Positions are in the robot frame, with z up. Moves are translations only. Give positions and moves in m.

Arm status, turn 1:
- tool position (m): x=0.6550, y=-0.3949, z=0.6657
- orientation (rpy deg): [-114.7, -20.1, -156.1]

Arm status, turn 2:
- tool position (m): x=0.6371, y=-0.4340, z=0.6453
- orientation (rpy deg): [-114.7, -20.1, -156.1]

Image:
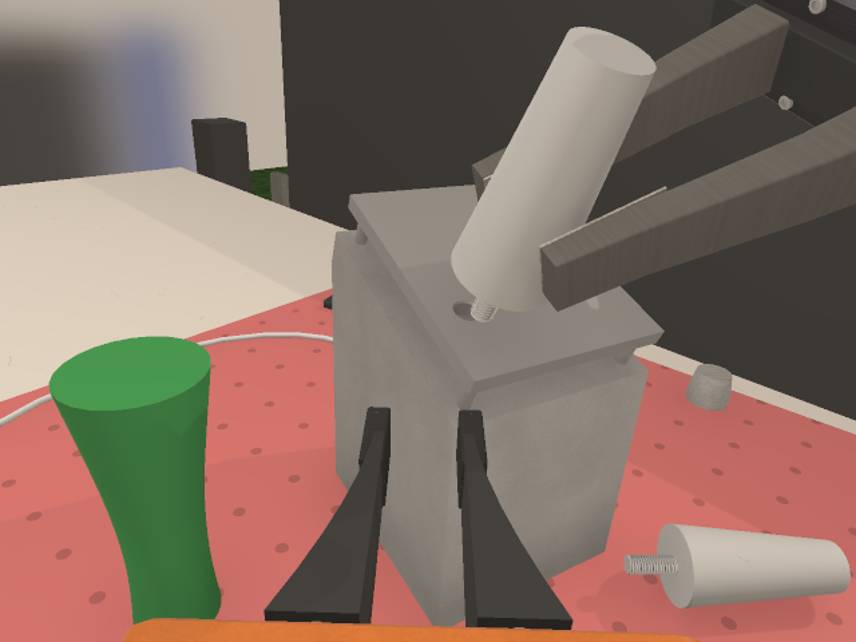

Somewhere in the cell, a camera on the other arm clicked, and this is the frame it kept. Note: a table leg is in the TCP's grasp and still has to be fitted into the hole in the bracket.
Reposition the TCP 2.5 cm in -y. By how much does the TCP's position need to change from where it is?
x=0.0000, y=-0.0250, z=0.0000
